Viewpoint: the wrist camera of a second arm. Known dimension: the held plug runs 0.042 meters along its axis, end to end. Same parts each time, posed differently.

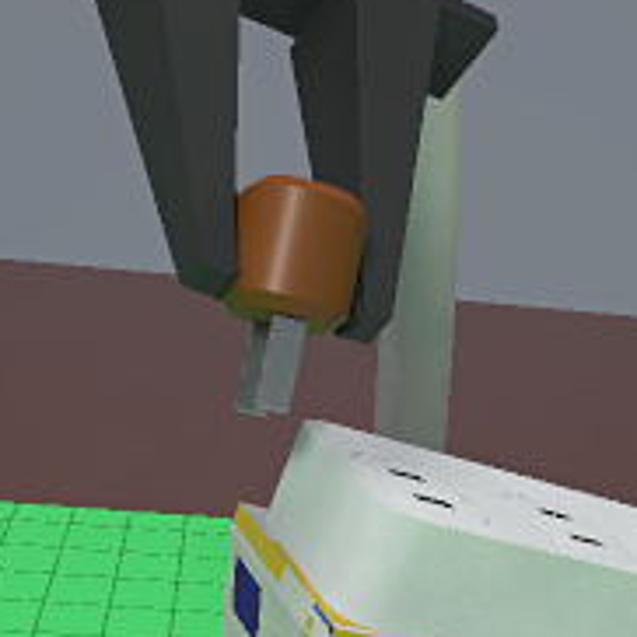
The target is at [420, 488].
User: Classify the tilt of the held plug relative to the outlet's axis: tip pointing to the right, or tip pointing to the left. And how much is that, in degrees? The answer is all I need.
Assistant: right, 10.0°
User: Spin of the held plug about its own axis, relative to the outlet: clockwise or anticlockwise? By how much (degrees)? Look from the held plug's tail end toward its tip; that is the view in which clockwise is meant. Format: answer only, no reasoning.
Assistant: clockwise, 7.7°
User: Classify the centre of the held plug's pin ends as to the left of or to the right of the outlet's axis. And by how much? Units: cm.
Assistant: left, 3.29 cm
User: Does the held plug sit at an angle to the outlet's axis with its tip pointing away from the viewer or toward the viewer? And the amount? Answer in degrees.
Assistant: toward, 18.8°
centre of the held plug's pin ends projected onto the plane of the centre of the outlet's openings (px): [253, 428]

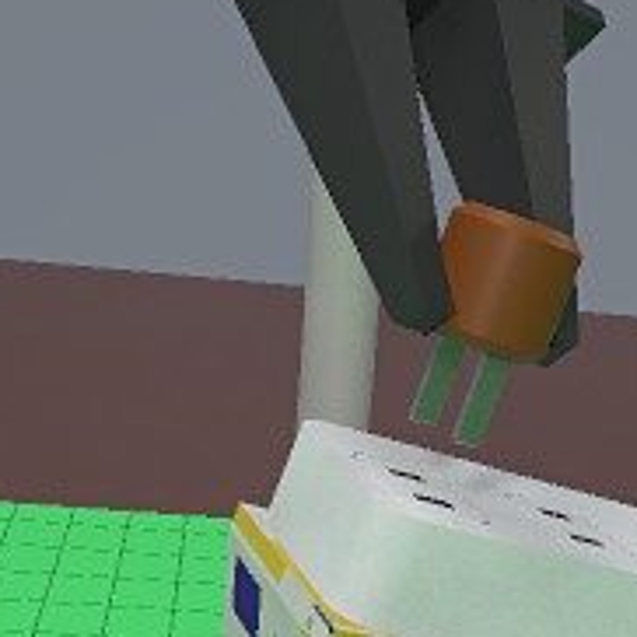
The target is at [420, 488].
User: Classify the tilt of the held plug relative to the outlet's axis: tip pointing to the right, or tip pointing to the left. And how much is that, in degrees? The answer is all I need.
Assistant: right, 2.3°
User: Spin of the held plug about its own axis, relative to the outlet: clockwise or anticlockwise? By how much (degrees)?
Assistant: anticlockwise, 13.2°
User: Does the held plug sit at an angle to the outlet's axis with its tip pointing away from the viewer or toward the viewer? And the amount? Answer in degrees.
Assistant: toward, 4.0°
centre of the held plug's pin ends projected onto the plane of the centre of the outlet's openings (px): [420, 487]

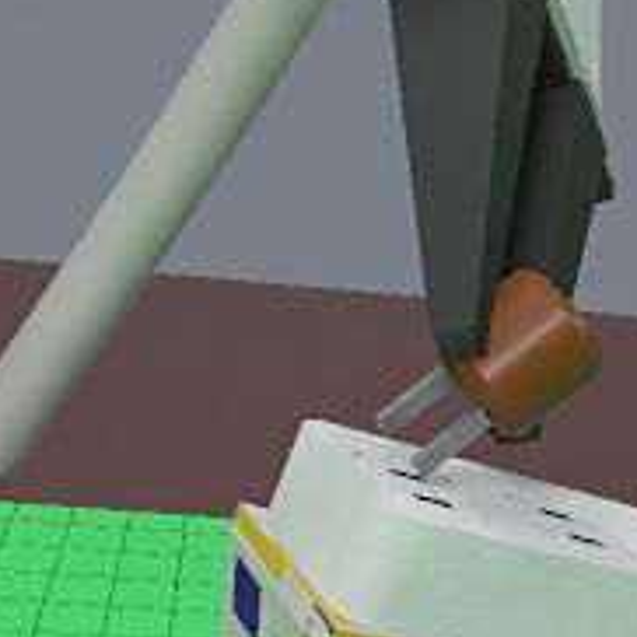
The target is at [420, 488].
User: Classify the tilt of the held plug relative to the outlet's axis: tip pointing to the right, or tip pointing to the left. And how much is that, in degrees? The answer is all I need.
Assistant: left, 29.4°
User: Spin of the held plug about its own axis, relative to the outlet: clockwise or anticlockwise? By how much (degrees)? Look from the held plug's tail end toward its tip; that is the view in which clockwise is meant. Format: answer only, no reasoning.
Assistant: anticlockwise, 22.6°
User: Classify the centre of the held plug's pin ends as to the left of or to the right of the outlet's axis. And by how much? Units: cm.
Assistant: left, 0.67 cm
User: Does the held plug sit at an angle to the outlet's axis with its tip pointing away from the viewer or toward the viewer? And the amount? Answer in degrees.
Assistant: toward, 15.2°
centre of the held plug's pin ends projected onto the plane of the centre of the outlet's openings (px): [390, 468]

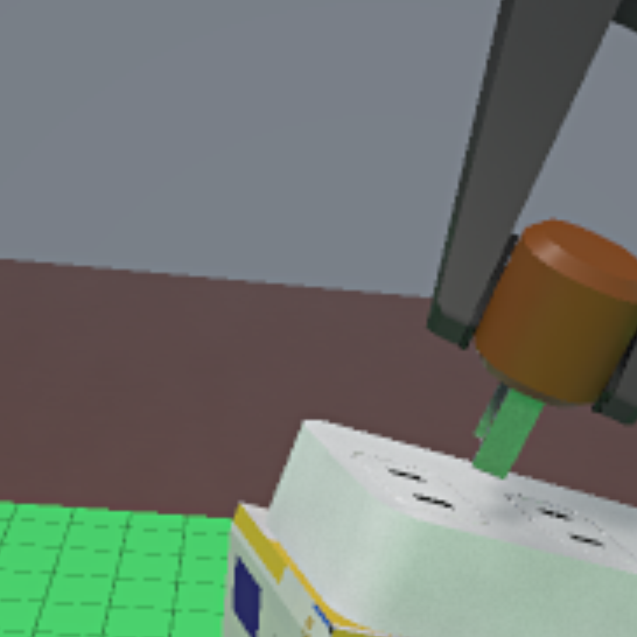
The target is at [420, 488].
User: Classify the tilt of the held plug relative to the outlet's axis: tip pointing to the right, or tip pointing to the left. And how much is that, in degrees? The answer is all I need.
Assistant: left, 3.6°
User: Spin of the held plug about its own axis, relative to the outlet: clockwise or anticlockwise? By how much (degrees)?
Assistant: clockwise, 24.9°
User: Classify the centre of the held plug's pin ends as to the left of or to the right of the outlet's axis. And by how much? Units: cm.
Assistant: right, 0.92 cm
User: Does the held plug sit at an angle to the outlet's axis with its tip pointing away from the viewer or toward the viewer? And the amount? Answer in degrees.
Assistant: away, 12.8°
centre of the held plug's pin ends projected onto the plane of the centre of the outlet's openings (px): [459, 524]

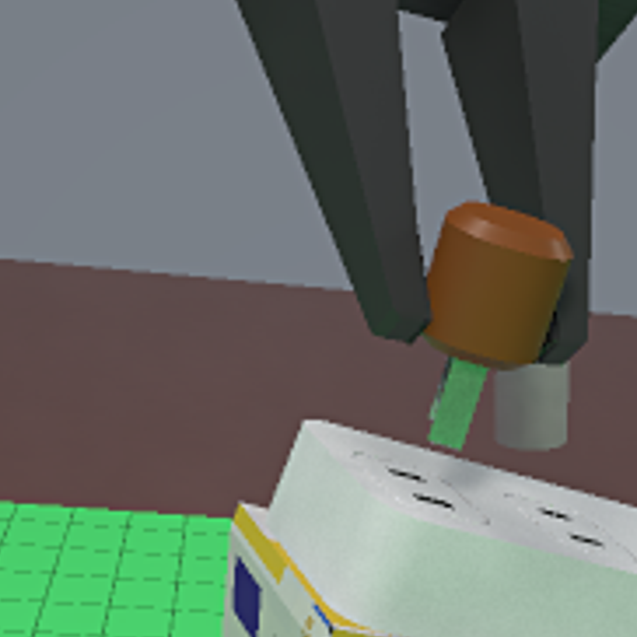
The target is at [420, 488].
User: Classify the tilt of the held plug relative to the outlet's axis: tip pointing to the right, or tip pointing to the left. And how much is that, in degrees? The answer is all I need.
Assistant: right, 4.3°
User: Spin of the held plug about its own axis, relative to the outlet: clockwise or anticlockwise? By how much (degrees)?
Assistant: clockwise, 24.7°
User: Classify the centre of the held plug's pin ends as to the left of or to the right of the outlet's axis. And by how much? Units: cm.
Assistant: right, 0.02 cm
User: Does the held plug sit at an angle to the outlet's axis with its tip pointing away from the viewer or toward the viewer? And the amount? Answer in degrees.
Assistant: away, 7.7°
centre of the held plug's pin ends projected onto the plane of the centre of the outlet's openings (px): [421, 488]

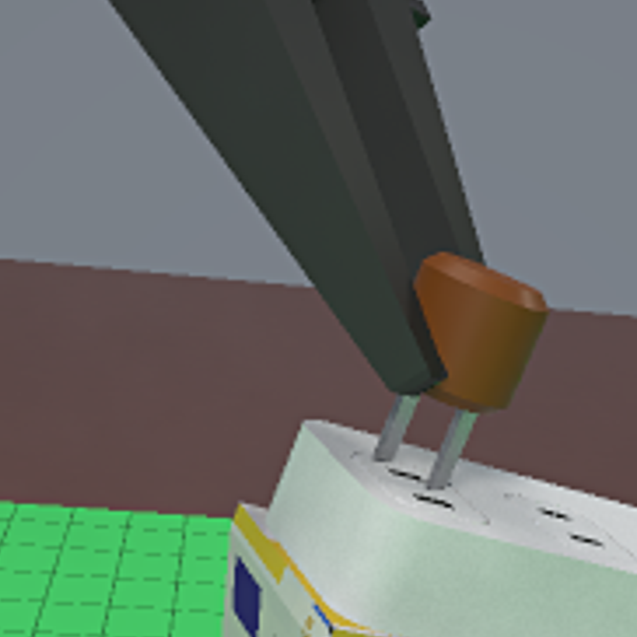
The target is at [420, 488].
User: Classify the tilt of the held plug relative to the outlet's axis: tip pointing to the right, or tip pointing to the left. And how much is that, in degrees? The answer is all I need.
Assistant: 0.0°
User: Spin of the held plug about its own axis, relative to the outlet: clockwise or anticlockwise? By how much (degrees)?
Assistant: anticlockwise, 34.1°
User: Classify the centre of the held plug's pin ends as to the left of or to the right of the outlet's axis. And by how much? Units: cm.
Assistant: left, 0.31 cm
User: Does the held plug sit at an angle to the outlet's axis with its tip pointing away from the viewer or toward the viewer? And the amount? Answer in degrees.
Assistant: 0.0°
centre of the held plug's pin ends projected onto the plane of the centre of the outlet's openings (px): [407, 475]

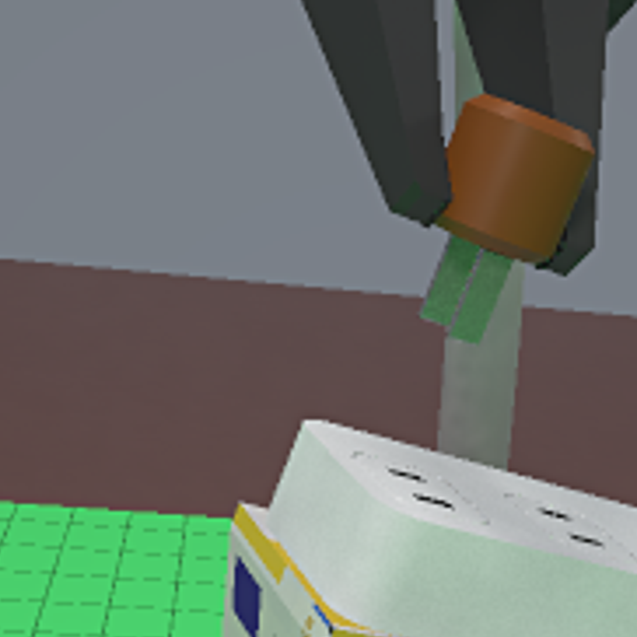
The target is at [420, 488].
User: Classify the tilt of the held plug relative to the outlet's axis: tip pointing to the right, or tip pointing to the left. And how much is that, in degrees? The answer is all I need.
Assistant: right, 0.3°
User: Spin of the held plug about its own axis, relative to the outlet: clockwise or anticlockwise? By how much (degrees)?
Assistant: clockwise, 0.1°
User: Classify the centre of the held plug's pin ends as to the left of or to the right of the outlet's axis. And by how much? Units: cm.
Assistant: left, 0.65 cm
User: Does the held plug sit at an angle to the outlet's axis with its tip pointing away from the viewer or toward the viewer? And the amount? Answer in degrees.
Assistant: away, 0.2°
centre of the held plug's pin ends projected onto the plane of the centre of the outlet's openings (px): [388, 473]

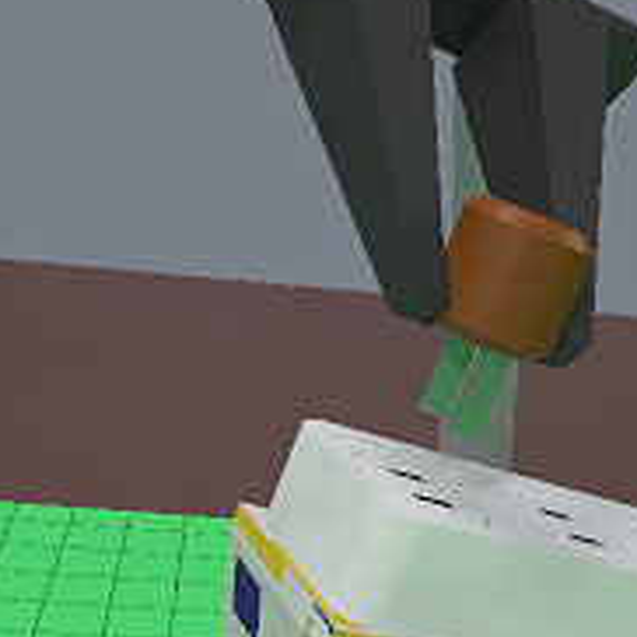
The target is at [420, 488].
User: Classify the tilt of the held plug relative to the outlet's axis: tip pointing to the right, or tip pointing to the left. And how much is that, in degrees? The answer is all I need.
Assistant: 0.0°
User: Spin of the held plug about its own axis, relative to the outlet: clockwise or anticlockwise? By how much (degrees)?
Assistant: 0.0°
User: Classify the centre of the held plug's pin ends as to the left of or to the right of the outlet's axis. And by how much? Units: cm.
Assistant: 0.00 cm
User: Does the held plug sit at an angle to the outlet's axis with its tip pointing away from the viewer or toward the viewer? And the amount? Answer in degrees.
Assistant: 0.0°
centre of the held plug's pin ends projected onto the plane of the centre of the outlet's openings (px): [420, 488]
